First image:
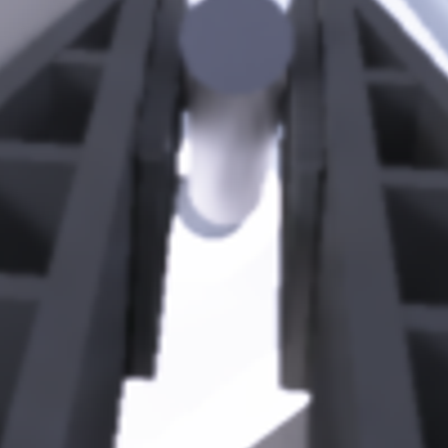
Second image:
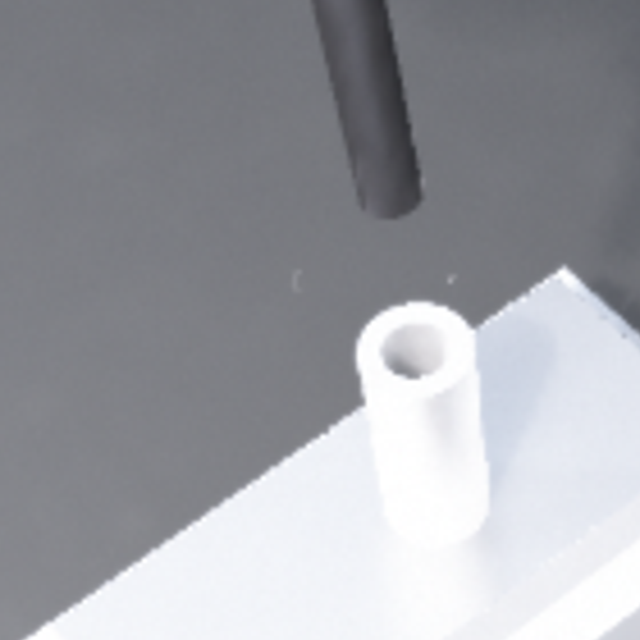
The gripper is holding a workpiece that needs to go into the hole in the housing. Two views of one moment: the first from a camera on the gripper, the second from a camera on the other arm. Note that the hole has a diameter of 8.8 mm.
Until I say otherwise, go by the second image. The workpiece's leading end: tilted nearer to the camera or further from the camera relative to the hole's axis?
Nearer
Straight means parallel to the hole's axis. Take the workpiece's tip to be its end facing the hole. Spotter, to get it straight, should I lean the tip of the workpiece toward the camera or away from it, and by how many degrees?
Away from the camera, 3°
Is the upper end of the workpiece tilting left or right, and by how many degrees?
Left, 3 degrees
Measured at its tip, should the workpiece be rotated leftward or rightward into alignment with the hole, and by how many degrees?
Leftward, 3°
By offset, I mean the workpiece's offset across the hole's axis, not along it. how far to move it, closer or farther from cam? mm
farther, 1 mm
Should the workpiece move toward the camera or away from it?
away
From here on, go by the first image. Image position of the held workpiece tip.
[228, 187]
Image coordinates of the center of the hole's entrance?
[212, 201]
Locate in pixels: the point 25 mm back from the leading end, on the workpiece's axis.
[230, 145]
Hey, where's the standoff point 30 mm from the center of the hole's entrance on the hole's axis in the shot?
[230, 174]
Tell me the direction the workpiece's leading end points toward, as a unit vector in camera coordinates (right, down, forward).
[0.08, 0.26, 0.96]
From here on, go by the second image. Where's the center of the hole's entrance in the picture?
[415, 350]
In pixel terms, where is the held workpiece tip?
[390, 195]
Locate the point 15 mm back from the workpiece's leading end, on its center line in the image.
[368, 90]
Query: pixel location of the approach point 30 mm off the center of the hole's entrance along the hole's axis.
[390, 179]
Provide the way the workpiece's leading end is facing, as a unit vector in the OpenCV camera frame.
[0.12, 0.50, 0.86]
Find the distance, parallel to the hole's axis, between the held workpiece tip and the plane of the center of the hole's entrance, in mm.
29 mm
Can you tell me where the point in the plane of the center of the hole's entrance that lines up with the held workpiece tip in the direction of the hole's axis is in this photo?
[414, 356]
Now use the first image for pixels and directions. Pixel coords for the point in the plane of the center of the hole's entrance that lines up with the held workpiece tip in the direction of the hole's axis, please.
[211, 211]
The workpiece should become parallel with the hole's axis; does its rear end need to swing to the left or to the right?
Right
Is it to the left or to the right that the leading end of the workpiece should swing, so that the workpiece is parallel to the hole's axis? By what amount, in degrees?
3° left
